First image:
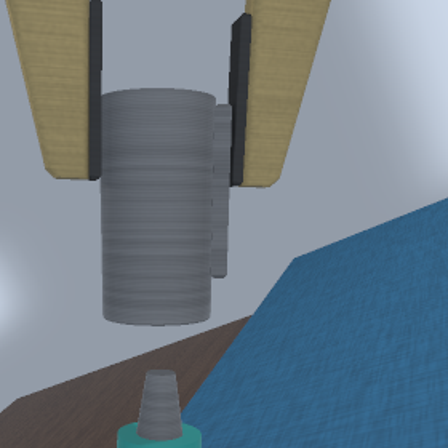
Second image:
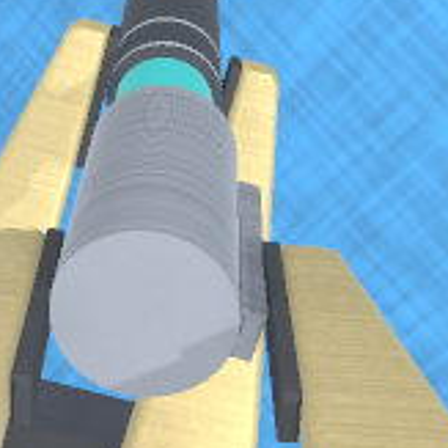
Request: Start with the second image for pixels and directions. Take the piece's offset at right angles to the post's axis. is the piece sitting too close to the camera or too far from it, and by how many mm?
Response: too close to the camera, 7.8 mm

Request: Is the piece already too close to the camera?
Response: Yes

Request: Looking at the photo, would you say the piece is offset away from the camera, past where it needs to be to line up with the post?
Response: No
